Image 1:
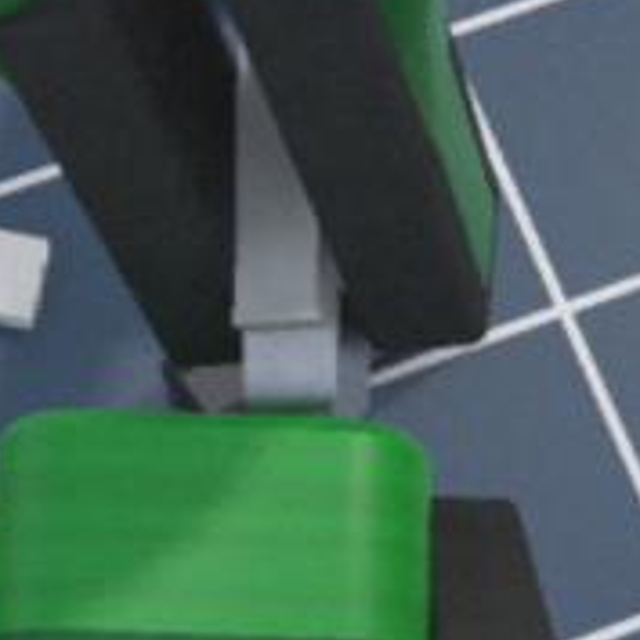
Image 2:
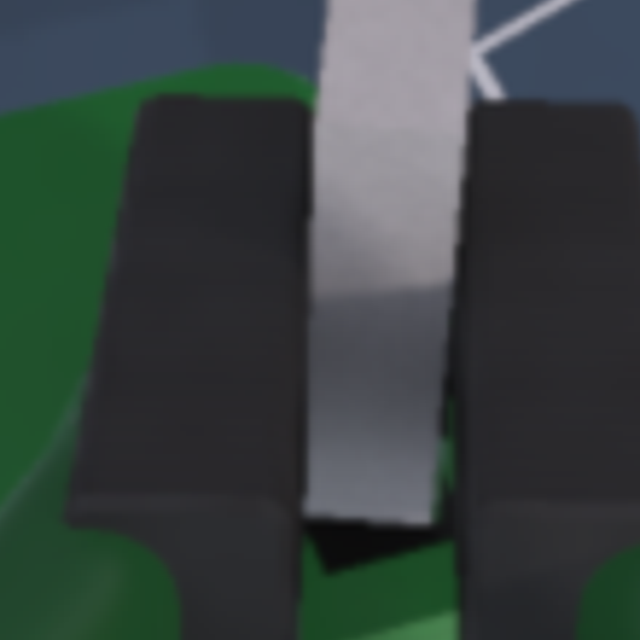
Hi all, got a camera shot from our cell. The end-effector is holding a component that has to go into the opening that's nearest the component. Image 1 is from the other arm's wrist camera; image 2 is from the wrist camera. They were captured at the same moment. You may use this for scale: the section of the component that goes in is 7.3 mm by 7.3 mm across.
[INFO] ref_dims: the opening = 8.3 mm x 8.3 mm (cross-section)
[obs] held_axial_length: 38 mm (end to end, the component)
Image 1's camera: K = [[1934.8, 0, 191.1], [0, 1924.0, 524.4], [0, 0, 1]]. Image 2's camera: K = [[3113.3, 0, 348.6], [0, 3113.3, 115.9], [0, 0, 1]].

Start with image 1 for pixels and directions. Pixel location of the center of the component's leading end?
(306, 421)
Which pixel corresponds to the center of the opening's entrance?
(306, 448)
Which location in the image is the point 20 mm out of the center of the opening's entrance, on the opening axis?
(312, 198)
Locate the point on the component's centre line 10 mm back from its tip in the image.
(308, 290)
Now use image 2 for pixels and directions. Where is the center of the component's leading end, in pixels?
(373, 472)
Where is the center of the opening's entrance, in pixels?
(373, 498)
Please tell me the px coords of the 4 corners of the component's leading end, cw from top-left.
(324, 422), (430, 431), (423, 523), (315, 513)
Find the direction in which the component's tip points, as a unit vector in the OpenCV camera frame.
[-0.03, 0.63, 0.78]
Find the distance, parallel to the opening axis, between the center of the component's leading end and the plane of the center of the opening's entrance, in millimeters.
2.1 mm
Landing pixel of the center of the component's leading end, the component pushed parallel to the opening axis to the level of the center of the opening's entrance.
(373, 497)
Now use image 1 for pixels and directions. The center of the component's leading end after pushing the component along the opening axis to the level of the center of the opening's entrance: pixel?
(306, 448)
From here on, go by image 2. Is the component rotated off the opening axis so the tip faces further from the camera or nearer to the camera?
Further
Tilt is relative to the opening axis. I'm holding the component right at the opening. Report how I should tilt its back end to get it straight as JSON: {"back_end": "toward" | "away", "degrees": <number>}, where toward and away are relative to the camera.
{"back_end": "away", "degrees": 7.1}
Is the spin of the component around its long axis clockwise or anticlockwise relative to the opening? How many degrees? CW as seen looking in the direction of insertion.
Clockwise, 23.8 deg
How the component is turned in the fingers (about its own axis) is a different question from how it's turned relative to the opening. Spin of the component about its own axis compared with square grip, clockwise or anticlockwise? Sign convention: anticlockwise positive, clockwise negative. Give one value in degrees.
-3.6
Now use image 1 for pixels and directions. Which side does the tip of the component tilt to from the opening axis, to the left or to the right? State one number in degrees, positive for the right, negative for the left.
0.8
